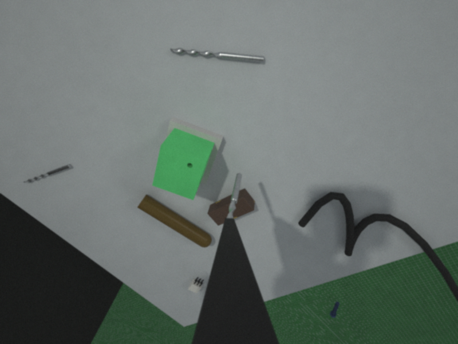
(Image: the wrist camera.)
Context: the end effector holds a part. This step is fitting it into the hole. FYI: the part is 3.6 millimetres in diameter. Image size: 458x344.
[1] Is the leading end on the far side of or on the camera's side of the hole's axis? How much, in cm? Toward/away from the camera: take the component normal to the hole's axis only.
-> camera's side, 1.19 cm
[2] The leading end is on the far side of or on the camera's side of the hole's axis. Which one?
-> camera's side
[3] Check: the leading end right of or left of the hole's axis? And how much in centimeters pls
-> right, 3.20 cm
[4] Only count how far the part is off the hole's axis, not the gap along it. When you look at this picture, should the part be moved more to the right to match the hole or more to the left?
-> left
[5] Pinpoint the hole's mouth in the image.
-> (189, 165)
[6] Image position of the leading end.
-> (239, 175)
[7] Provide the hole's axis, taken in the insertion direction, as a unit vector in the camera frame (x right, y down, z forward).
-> [0.14, -0.54, 0.83]
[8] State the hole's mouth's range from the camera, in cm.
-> 17.8 cm
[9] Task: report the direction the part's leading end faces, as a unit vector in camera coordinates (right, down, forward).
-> [0.14, -0.52, 0.84]
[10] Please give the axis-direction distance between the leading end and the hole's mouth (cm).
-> 0.87 cm
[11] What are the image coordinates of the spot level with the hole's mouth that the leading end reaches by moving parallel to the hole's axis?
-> (240, 167)
